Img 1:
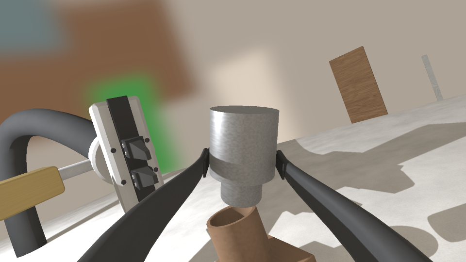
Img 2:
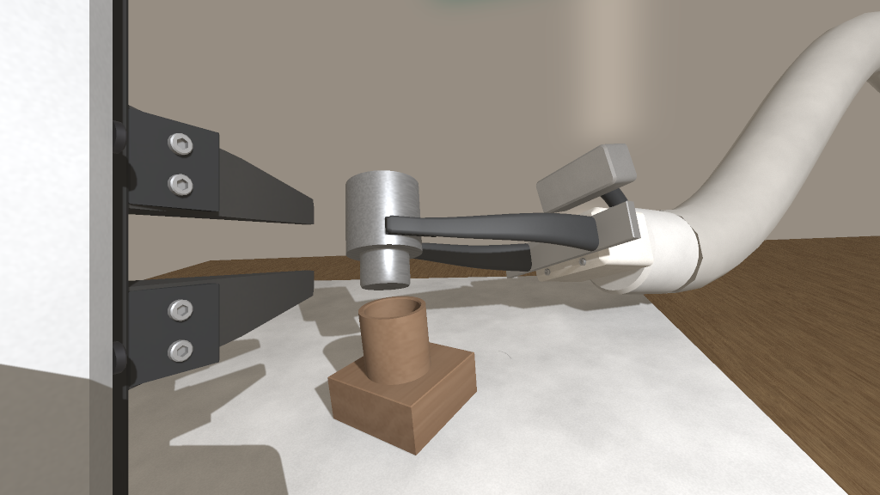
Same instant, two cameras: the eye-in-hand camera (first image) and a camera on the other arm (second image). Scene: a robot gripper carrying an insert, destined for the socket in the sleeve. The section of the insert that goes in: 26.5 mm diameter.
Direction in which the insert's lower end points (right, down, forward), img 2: [0.07, 0.97, -0.25]
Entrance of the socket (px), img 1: (231, 213)
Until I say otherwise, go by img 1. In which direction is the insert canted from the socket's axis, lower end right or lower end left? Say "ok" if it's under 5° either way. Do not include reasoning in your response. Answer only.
Left
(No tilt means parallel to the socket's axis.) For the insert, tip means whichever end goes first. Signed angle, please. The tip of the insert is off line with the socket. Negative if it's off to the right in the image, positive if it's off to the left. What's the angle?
20°
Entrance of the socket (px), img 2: (392, 306)
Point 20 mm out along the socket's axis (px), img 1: (220, 185)
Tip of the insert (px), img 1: (240, 197)
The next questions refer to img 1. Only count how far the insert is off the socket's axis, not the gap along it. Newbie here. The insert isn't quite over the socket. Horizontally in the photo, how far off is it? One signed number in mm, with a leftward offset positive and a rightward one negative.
-9.7 mm
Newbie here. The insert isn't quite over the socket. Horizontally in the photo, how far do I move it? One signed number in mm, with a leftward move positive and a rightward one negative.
+9.7 mm
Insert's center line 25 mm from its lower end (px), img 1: (242, 160)
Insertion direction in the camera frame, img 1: [0.35, 0.94, 0.00]
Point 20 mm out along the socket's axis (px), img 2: (388, 268)
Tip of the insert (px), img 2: (385, 286)
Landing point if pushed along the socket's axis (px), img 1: (245, 209)
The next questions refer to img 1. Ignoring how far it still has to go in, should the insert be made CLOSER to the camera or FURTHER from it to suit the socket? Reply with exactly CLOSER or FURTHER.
FURTHER
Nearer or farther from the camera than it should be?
nearer
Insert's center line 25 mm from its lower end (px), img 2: (384, 241)
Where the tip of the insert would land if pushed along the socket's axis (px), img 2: (387, 301)
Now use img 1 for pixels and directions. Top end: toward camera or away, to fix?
away
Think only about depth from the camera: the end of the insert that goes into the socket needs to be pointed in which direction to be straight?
Toward the camera
